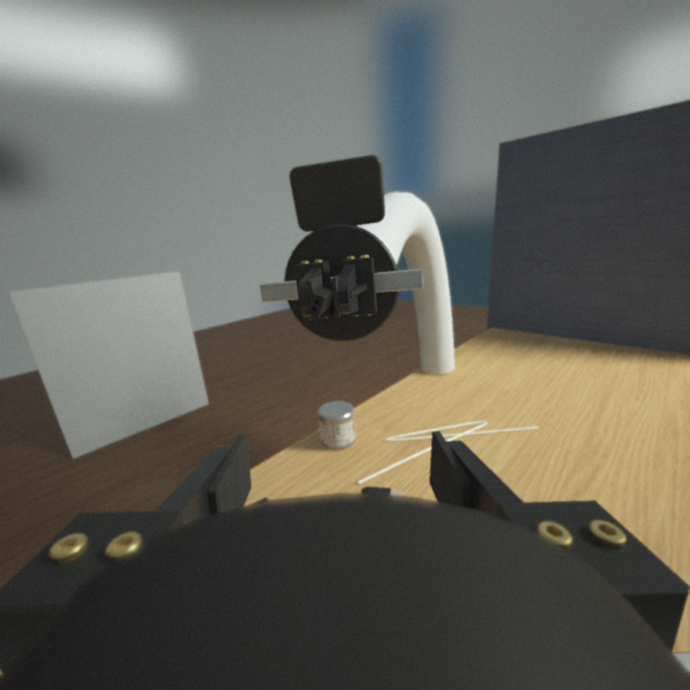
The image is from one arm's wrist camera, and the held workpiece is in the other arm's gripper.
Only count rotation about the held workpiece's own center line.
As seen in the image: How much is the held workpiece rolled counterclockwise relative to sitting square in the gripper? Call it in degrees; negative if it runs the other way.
-26
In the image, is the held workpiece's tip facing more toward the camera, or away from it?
toward
